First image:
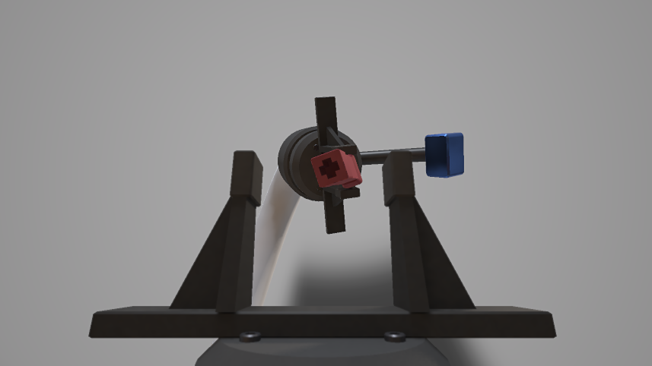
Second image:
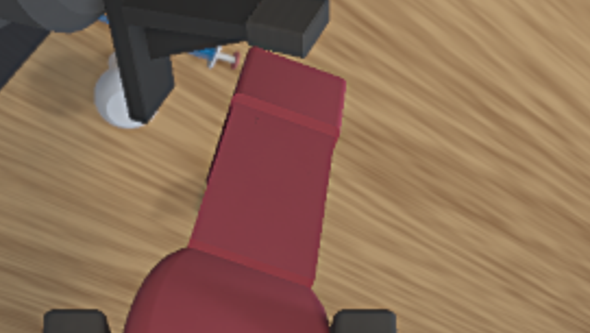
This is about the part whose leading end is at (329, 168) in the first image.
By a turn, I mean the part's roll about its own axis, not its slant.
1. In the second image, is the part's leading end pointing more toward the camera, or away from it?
Away
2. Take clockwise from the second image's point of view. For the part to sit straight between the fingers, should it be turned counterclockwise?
Yes
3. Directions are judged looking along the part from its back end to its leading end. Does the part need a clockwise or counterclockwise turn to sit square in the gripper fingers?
Counterclockwise
